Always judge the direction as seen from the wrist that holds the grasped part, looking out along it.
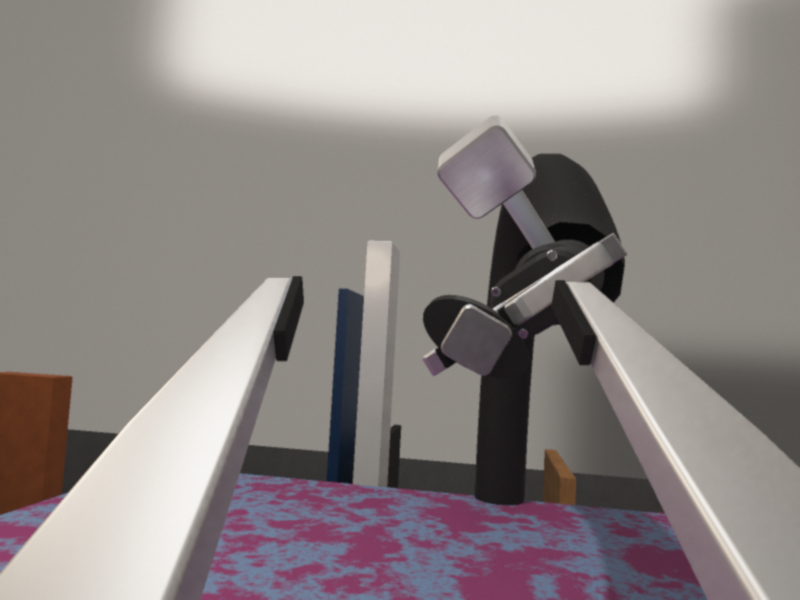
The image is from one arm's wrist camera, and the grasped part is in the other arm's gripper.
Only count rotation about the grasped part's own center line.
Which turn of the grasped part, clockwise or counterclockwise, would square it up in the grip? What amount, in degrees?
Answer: counterclockwise, 25°

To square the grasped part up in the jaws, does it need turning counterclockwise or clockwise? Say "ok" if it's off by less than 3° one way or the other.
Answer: counterclockwise
